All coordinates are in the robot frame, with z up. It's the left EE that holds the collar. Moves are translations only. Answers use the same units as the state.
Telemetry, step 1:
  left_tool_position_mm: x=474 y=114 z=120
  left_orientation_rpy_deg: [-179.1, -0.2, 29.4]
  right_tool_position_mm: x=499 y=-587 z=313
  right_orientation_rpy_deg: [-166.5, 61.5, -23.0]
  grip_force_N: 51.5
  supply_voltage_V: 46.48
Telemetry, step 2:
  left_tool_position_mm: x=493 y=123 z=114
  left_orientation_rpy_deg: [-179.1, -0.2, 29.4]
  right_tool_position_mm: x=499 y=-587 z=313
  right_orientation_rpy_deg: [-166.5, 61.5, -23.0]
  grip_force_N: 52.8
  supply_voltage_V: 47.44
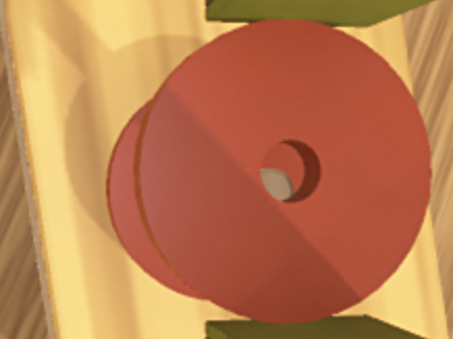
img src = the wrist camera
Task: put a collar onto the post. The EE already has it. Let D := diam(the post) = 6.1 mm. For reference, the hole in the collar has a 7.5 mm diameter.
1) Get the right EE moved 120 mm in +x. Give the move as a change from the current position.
x=120 y=0 z=0
